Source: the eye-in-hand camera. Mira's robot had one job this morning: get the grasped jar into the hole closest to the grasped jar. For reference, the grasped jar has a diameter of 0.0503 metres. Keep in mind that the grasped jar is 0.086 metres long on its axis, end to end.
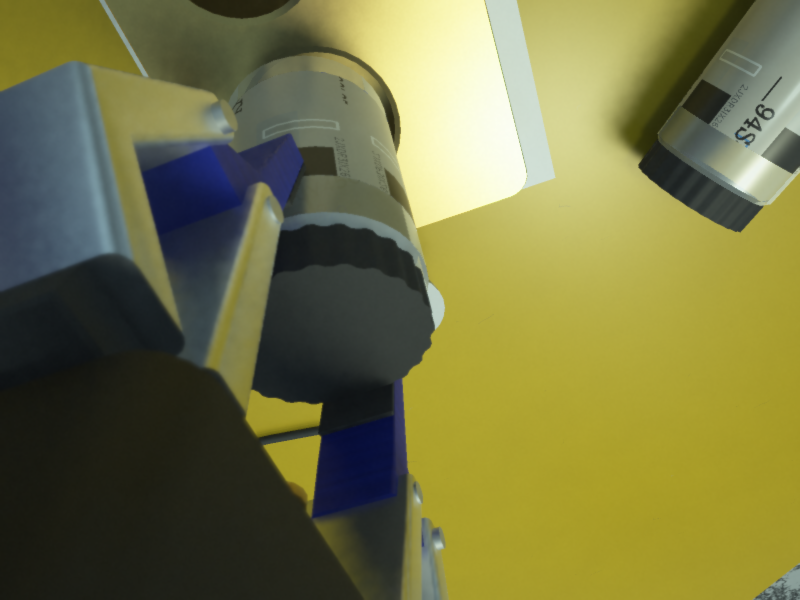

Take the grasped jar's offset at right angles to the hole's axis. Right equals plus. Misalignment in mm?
-4.5 mm
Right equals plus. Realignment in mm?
4.5 mm
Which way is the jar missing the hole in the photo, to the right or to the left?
It's missing it to the left.
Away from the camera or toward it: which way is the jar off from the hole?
toward
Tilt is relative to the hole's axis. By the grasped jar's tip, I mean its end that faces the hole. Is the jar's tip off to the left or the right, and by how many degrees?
The left, 10°
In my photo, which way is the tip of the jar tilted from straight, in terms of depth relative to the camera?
Toward the camera
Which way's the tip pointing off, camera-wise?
Toward the camera.
